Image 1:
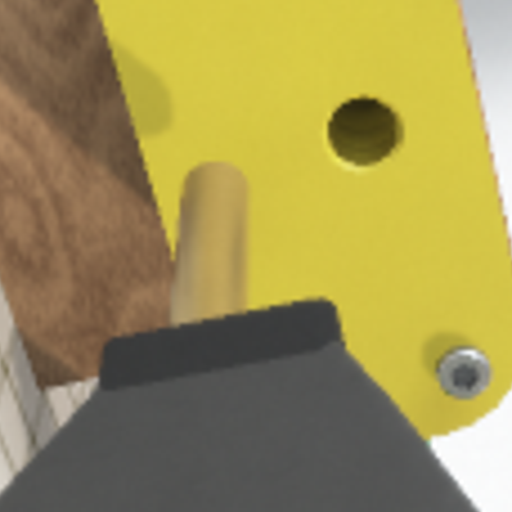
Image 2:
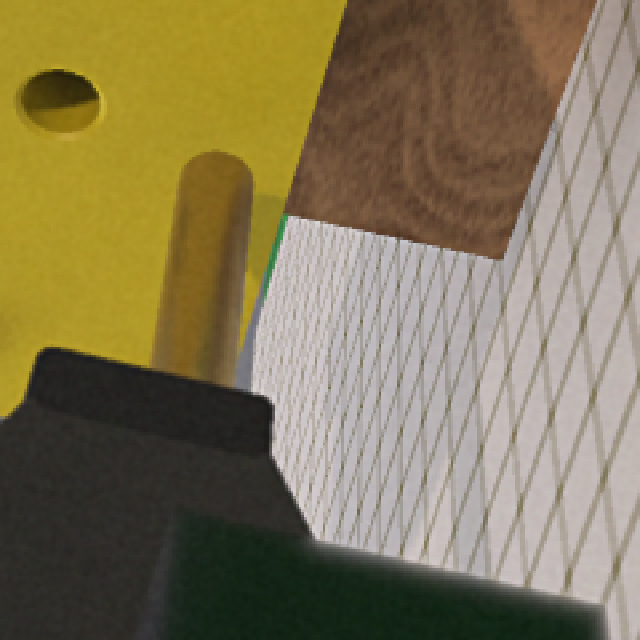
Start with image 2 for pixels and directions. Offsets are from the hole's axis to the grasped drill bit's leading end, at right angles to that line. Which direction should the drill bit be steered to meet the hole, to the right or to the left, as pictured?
It should be steered to the left.

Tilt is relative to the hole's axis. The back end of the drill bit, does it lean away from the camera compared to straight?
No

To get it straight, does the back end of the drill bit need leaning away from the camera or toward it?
Away from the camera

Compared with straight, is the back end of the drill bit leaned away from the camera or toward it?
Toward the camera
